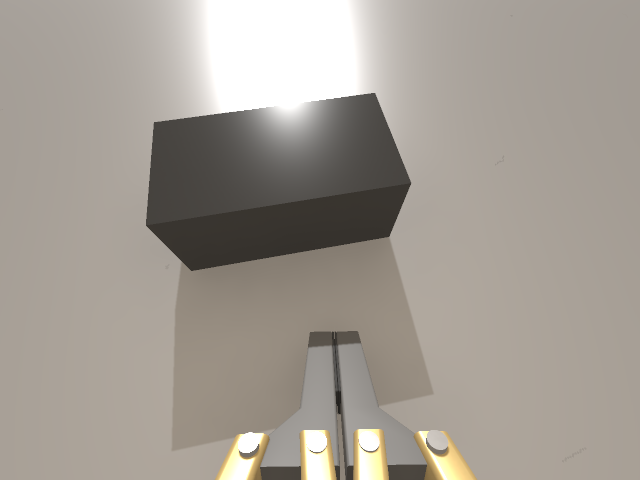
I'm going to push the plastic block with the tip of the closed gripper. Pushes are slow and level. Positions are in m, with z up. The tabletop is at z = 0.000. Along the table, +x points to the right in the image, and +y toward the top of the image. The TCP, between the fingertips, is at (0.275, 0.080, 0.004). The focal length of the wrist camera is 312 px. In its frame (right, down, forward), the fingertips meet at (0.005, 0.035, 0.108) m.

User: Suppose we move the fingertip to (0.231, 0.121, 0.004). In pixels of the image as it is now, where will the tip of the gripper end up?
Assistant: (222, 236)

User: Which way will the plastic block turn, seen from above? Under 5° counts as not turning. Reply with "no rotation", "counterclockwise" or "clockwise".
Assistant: clockwise
